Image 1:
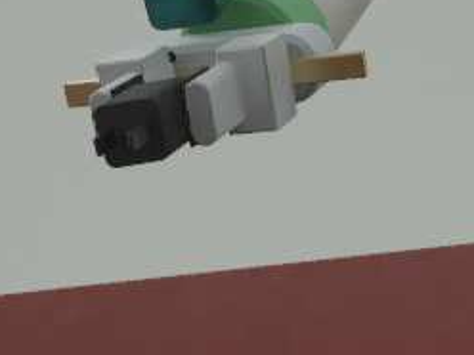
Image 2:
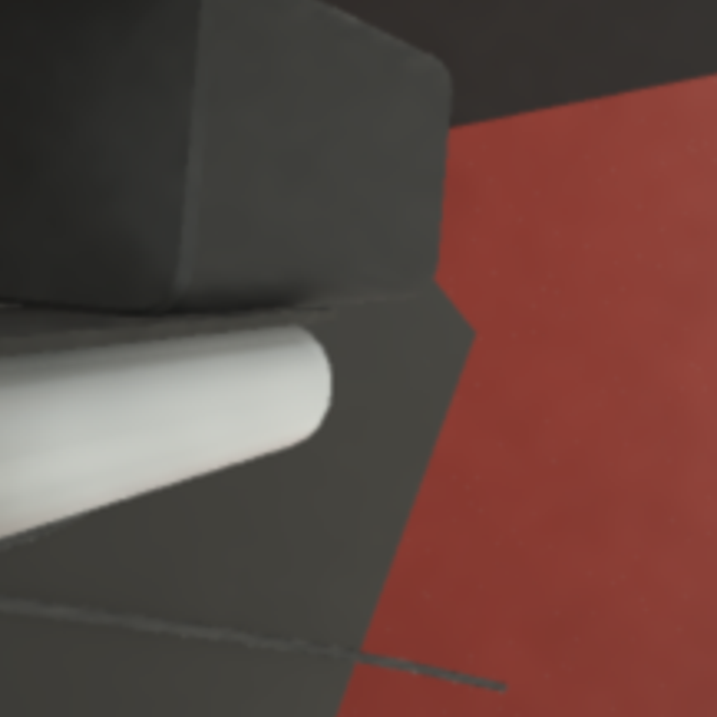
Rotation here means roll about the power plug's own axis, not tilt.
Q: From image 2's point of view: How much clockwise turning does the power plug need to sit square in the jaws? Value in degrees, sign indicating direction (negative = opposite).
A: -4

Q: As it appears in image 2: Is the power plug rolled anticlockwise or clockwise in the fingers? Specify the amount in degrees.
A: 4° clockwise

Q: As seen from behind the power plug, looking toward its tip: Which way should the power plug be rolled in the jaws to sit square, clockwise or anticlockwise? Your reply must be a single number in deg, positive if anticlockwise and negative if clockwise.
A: 4
